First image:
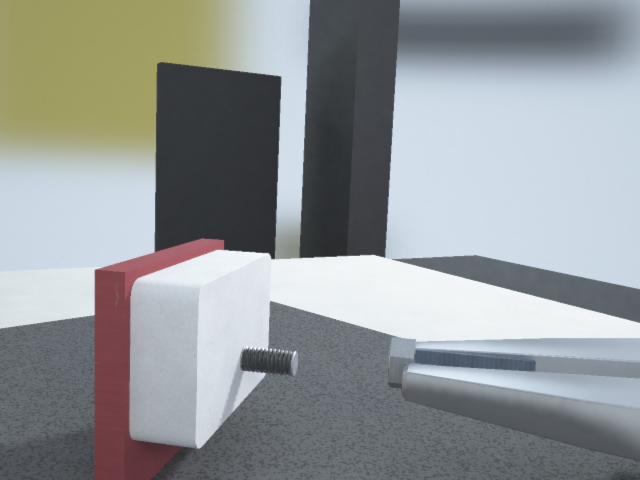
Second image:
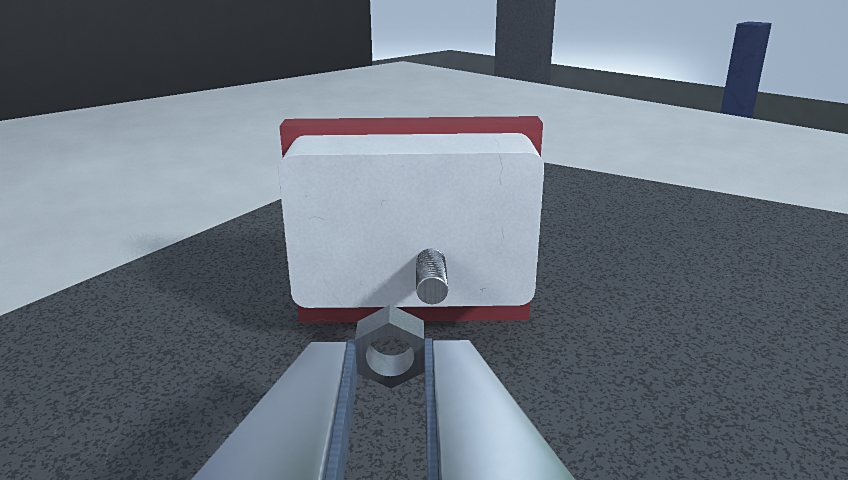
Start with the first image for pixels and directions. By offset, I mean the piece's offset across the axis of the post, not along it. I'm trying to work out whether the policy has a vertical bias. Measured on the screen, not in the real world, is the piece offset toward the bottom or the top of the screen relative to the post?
Top
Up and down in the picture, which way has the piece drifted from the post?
Up
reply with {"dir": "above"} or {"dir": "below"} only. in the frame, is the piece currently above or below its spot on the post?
{"dir": "above"}
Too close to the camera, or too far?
Too close.
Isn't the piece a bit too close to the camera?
Yes
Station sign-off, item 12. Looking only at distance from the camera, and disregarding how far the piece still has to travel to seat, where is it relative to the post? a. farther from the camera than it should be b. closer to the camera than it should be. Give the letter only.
b
